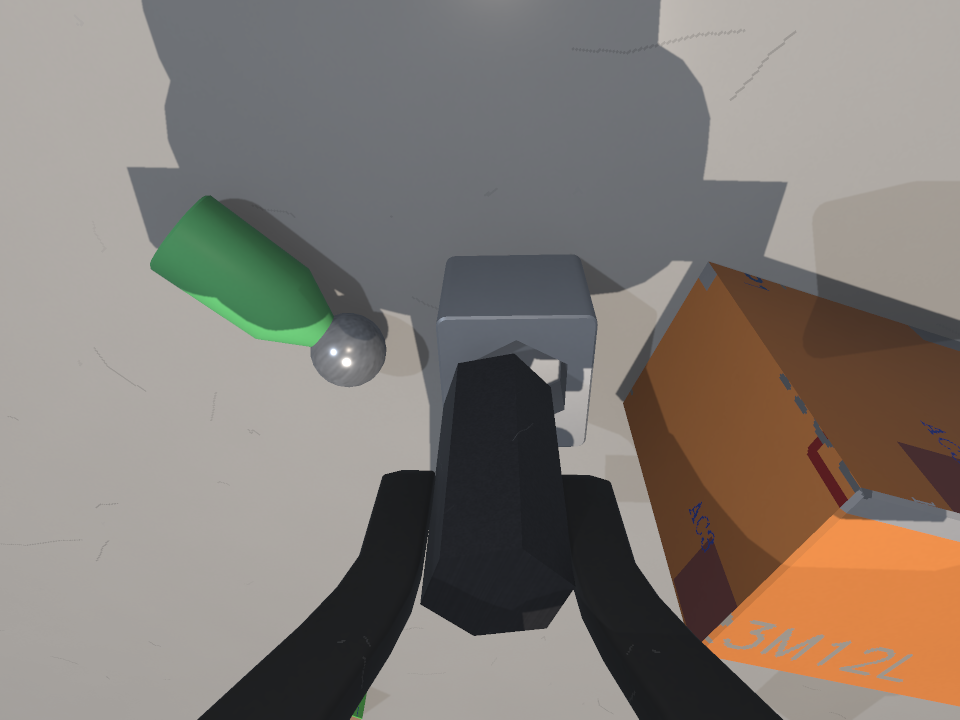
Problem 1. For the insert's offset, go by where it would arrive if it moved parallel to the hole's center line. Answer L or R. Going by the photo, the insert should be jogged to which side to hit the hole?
R
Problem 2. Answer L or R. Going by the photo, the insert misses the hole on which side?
L
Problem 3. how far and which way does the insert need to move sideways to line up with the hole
3.5 mm right
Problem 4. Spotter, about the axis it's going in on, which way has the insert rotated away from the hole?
Clockwise
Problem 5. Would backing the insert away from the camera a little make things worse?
No
